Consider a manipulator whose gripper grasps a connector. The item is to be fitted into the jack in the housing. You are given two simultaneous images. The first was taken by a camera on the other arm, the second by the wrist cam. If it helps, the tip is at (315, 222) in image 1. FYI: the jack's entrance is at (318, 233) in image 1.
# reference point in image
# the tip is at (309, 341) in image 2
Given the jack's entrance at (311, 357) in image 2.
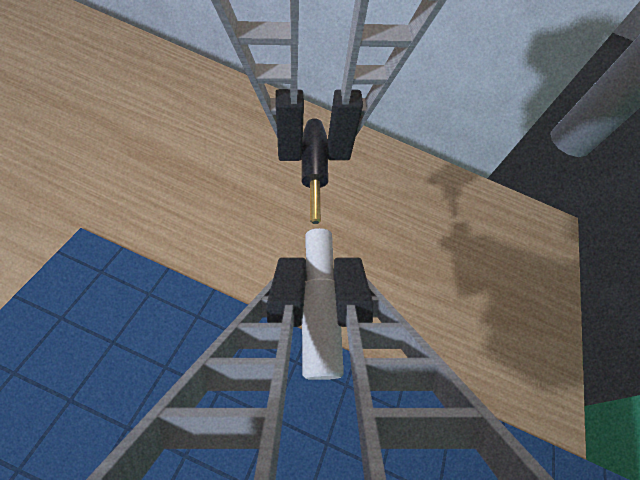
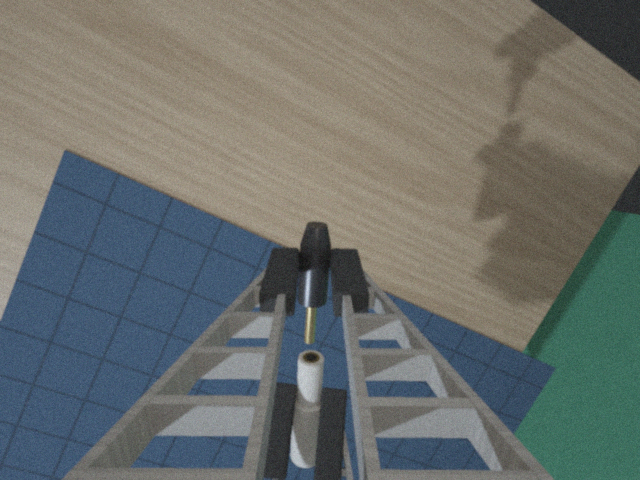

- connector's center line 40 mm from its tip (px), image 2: (316, 242)
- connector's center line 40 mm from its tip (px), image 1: (314, 136)
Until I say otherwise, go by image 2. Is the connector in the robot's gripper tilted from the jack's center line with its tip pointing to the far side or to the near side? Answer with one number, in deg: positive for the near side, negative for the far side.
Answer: -2.0
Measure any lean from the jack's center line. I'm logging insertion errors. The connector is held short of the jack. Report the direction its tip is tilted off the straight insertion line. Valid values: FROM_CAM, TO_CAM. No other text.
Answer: FROM_CAM
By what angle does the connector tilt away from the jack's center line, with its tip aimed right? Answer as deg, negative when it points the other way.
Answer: -0.7
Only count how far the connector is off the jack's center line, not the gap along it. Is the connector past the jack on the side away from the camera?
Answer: Yes
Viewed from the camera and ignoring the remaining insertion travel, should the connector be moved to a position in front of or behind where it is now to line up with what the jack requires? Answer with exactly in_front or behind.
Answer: in_front
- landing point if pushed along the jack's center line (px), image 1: (315, 235)
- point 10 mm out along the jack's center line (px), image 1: (318, 209)
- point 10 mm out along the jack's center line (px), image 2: (312, 334)
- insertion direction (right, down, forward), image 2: [-0.05, 0.94, 0.33]
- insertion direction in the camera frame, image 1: [0.03, 0.90, -0.43]
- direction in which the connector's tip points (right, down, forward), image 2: [-0.07, 0.93, 0.37]
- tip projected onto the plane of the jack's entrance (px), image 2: (308, 354)
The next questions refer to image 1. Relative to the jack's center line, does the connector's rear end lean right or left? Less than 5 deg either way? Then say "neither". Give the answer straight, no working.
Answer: neither
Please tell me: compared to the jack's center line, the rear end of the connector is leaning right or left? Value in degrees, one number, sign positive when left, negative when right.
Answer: -0.8
